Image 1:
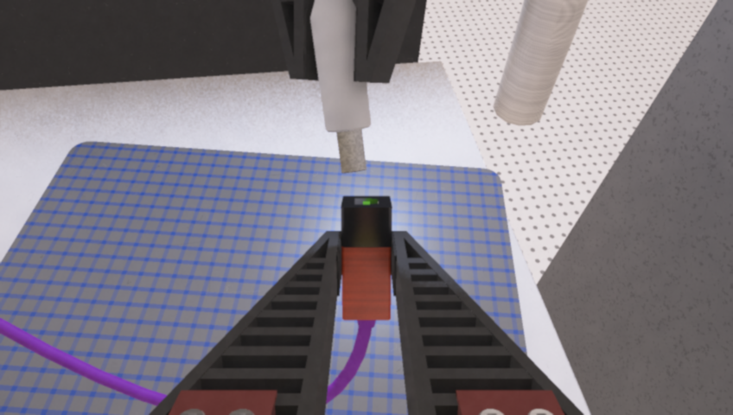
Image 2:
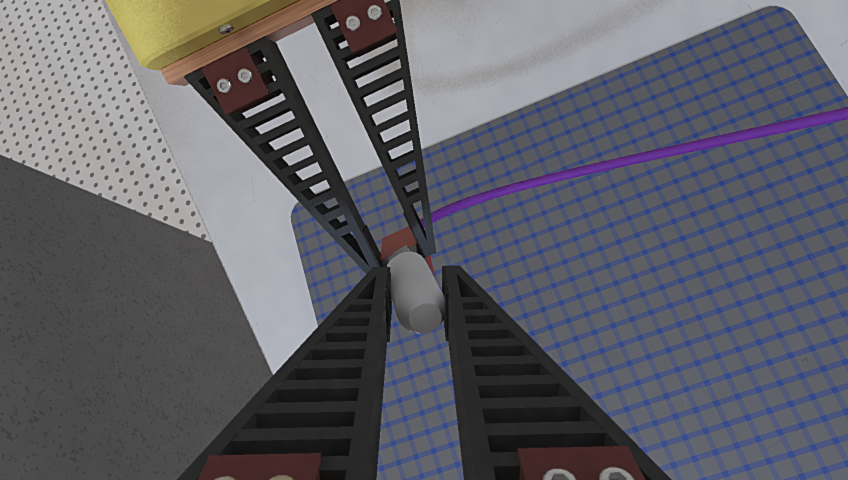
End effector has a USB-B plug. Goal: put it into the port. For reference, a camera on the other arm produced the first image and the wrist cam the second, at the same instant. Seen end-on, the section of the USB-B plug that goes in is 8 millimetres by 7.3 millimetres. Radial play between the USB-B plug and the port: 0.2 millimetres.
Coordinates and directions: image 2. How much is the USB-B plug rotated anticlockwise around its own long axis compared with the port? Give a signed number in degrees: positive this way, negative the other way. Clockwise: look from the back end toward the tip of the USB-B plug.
4
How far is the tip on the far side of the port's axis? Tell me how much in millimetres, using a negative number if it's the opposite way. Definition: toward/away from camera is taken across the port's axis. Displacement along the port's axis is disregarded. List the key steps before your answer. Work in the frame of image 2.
Image 2: tip at [402, 260], port at [408, 284]
Image 1: tip at [353, 169], port at [366, 201]
Let g be the gap along the axis, d the offset away from image 2's camera, and s the offset to the right in image 2
s ≈ -1.6 mm
In image 2 it looks -8.1 mm out along the axis: 0.4 g + 0.92 d + 0.01 s = -8.1
In image 1 it looks 9.3 mm out along the axis: 0.97 g + 0.22 d + 0.08 s = 9.3
Solving: g = 13.0 mm, d = -14.4 mm
So: -14.4
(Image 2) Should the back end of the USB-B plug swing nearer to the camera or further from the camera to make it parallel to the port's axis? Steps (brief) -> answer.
If it were straight, the USB-B plug would be seen about 21° from end-on
It's seen about 18° from end-on
Its back end leans 21 - 18 = 3° nearer to the camera, so its tip points further from the camera
So: further
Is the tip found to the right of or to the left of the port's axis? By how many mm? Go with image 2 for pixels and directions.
1.6 mm left
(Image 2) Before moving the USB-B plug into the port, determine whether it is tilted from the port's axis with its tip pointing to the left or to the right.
left
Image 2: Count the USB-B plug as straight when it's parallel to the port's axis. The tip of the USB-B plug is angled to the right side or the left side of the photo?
It is angled to the left side.
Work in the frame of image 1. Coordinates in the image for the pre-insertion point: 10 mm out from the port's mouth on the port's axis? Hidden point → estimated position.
[366, 171]
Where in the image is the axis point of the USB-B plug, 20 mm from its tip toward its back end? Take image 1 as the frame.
[345, 100]
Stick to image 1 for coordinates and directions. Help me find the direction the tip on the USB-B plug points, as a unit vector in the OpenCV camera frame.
[0.12, 0.96, 0.26]
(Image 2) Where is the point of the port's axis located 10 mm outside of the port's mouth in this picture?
[409, 296]
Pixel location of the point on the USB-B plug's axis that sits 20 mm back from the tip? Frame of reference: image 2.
[410, 280]
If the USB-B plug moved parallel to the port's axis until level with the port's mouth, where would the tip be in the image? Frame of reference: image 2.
[401, 247]
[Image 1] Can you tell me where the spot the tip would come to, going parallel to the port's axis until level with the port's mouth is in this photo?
[354, 212]
